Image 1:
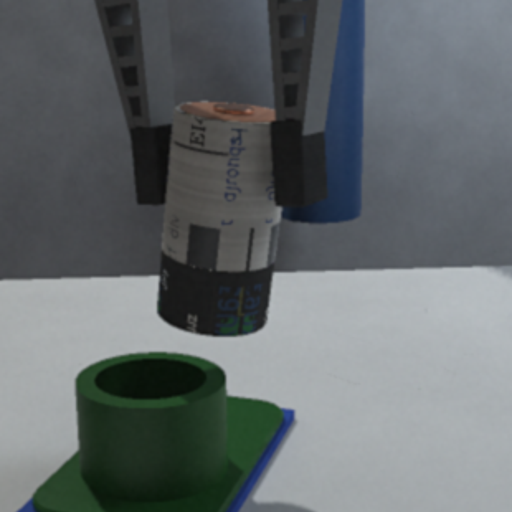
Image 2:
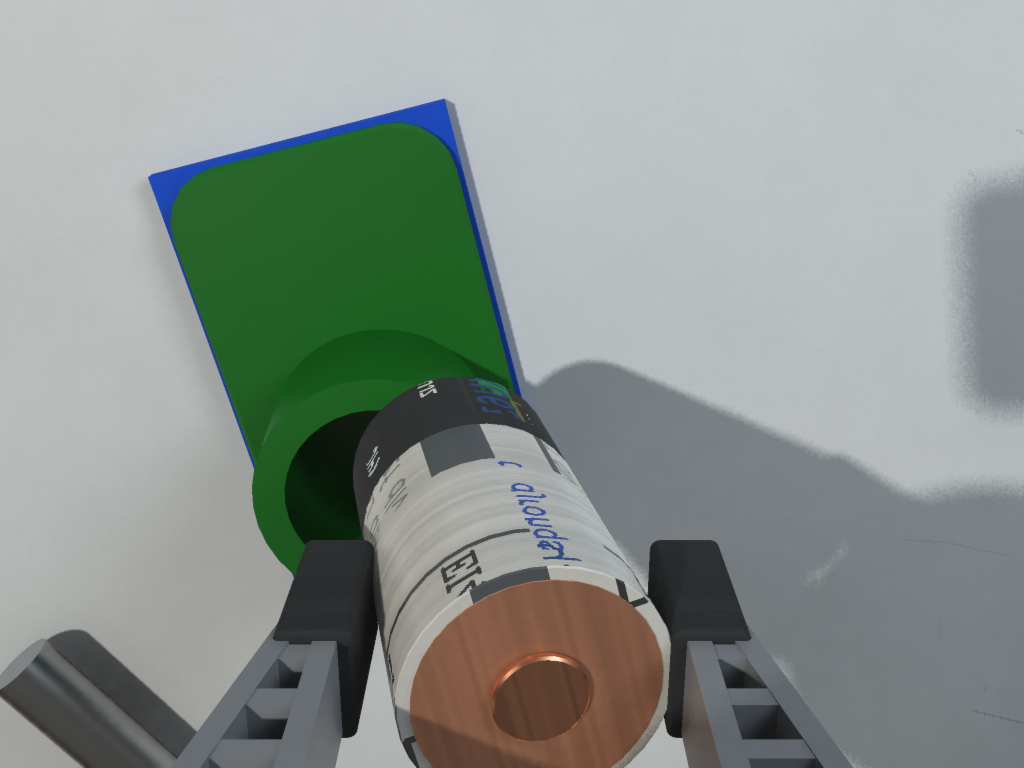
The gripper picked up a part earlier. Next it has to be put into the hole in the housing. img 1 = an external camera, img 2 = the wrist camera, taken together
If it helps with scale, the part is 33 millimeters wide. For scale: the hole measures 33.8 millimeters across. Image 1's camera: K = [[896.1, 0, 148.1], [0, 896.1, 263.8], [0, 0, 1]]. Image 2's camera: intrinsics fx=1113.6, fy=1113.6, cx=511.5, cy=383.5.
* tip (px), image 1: (211, 315)
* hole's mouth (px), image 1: (150, 377)
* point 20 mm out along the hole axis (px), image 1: (148, 314)
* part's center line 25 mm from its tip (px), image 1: (220, 235)
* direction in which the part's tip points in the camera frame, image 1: [-0.08, 0.94, 0.33]
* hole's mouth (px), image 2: (378, 495)
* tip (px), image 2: (453, 469)
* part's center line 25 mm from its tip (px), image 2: (481, 543)
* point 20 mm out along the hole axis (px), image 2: (373, 549)
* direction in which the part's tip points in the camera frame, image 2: [-0.21, -0.35, 0.91]
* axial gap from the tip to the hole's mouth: 18 mm
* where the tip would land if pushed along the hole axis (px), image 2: (451, 426)
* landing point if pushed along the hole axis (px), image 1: (212, 372)

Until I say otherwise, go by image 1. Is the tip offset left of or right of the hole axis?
right

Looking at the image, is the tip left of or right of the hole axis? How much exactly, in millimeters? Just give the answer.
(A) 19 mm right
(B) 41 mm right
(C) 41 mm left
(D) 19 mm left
A

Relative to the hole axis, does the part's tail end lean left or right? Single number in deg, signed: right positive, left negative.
6

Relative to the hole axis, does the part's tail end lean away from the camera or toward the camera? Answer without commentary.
toward

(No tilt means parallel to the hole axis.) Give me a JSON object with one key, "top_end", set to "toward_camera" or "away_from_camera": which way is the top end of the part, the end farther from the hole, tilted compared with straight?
{"top_end": "toward_camera"}

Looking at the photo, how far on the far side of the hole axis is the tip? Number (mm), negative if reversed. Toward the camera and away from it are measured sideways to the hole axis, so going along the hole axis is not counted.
3

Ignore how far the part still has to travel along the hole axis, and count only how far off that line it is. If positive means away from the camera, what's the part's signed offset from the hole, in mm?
+3 mm

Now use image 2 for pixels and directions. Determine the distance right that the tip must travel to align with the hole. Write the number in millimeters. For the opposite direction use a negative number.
-13

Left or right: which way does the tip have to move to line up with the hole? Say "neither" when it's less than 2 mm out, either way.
left
